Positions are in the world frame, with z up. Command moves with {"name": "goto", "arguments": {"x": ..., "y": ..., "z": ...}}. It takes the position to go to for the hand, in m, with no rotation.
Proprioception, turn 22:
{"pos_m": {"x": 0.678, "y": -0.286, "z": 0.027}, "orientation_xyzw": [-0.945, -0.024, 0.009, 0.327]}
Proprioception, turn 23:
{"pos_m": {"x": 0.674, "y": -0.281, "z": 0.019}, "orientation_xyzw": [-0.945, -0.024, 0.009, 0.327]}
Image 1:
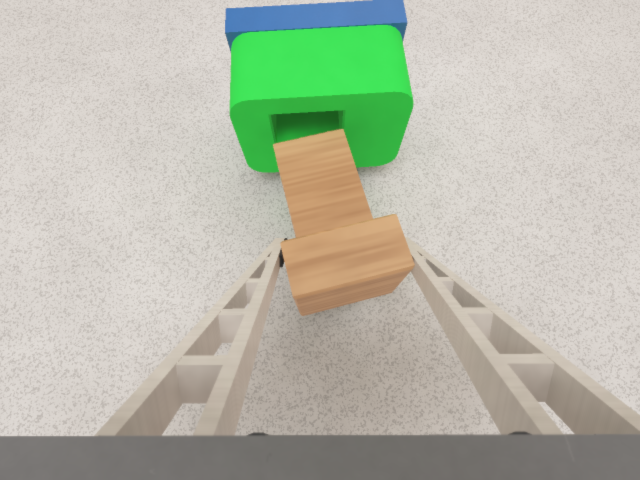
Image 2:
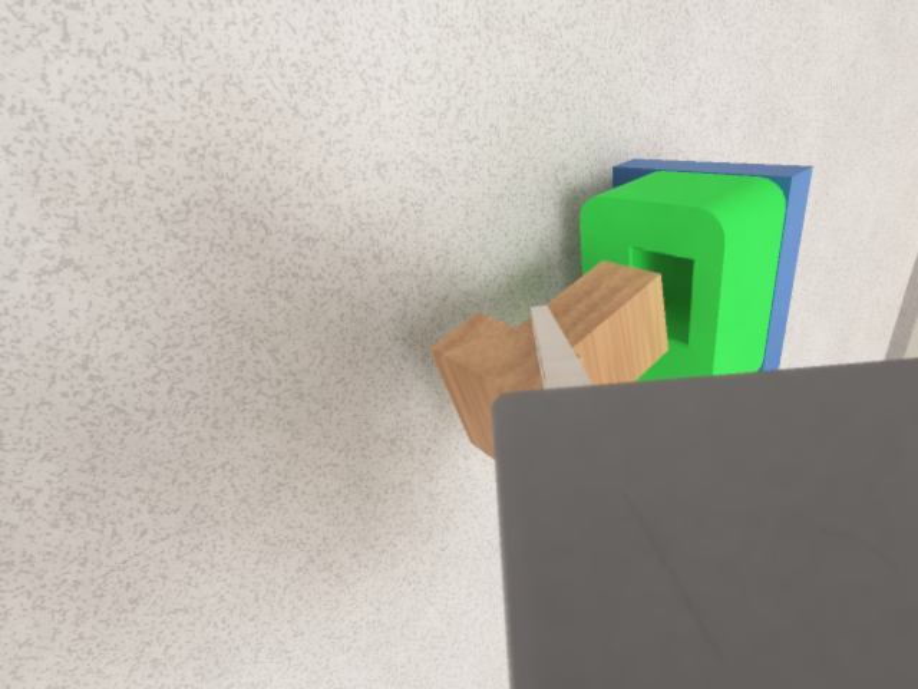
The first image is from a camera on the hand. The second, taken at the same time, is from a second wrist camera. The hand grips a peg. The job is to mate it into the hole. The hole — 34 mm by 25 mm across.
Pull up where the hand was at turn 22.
{"x": 0.678, "y": -0.286, "z": 0.027}
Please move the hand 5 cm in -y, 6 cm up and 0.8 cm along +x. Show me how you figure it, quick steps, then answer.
Now at {"x": 0.674, "y": -0.281, "z": 0.019}
Move by {"x": 0.008, "y": -0.050, "z": 0.060}
x: 0.674 + 0.008 = 0.682
y: -0.281 - 0.050 = -0.331
z: 0.019 + 0.060 = 0.079
Answer: {"name": "goto", "arguments": {"x": 0.682, "y": -0.331, "z": 0.079}}
